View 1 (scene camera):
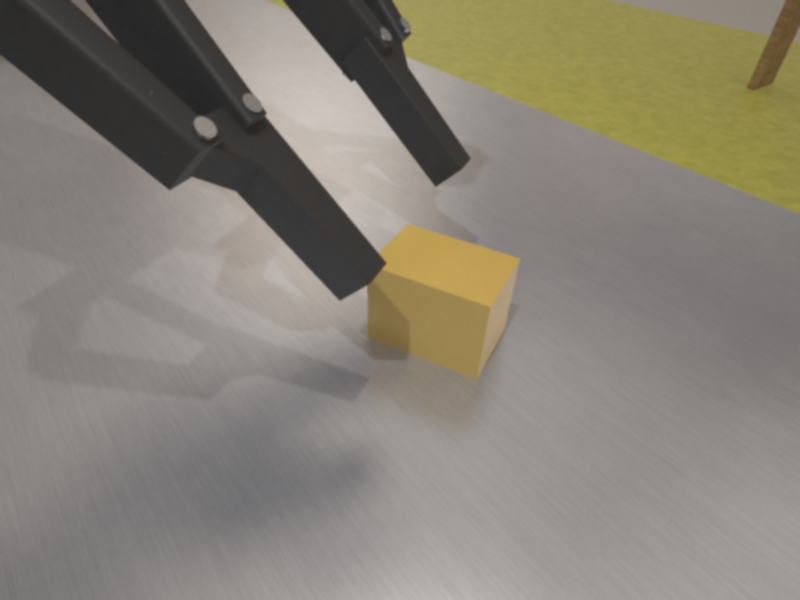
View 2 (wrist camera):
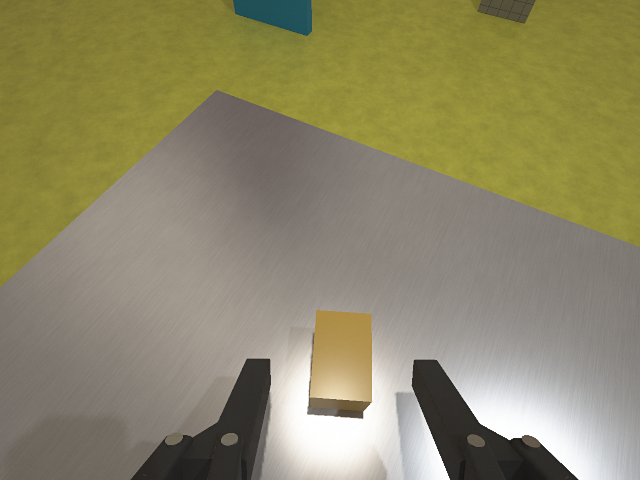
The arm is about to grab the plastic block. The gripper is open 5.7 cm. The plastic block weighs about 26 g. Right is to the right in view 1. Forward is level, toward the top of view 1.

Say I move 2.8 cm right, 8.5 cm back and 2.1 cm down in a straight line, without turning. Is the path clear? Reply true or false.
false
